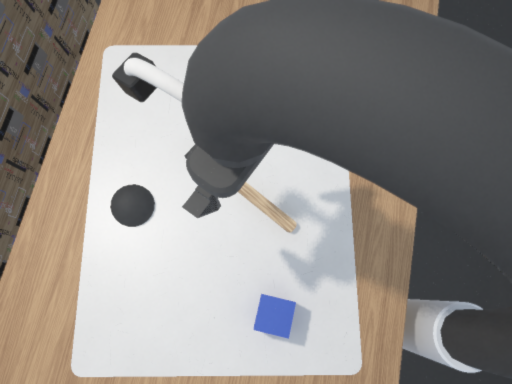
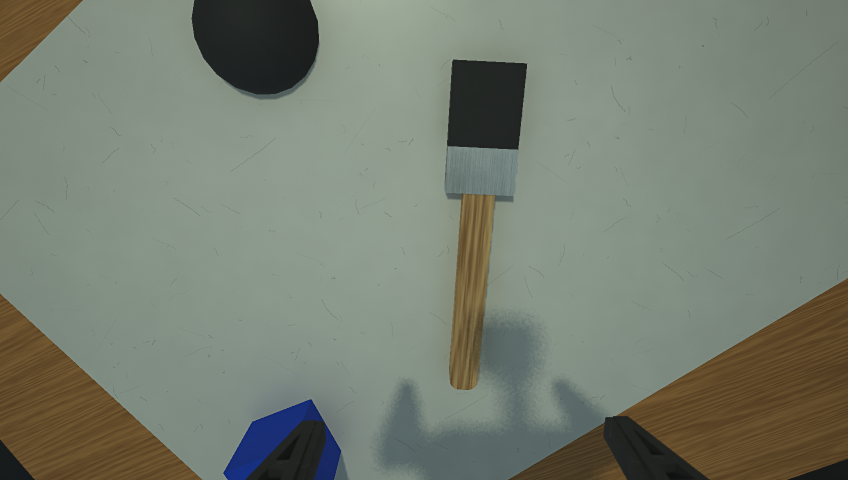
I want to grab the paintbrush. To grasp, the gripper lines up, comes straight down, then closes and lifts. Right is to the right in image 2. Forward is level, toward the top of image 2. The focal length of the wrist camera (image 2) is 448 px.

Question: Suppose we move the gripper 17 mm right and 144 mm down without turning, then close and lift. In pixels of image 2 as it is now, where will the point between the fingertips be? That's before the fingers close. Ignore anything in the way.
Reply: (472, 267)

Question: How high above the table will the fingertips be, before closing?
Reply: 8 mm

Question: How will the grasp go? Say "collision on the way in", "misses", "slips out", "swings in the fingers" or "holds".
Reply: holds

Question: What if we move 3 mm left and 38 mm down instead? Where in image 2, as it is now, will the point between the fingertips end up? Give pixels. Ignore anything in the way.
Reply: (447, 360)

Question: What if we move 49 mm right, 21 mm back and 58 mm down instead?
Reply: (564, 379)

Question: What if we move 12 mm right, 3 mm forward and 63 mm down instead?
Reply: (480, 324)

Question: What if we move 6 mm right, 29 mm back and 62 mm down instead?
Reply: (463, 389)

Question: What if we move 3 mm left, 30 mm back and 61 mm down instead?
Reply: (445, 392)

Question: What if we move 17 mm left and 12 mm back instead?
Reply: (408, 462)

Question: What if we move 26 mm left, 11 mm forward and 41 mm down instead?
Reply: (388, 331)
